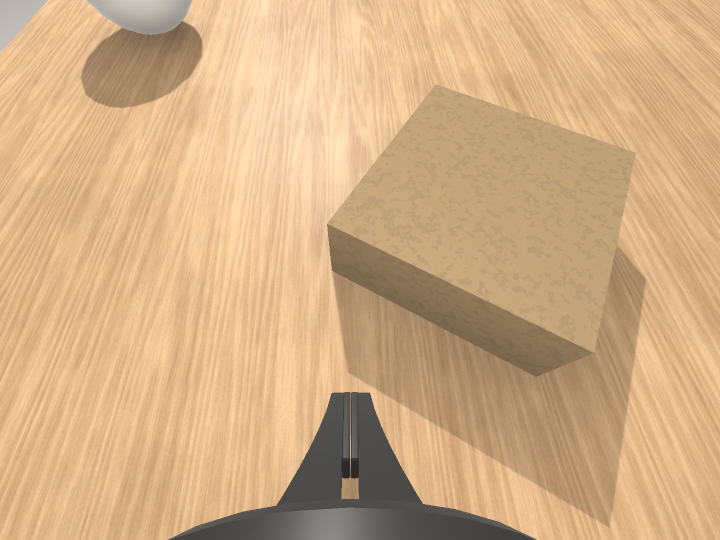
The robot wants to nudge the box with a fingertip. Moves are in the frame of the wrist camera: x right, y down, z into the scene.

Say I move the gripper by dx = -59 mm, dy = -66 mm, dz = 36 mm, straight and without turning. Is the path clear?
Yes
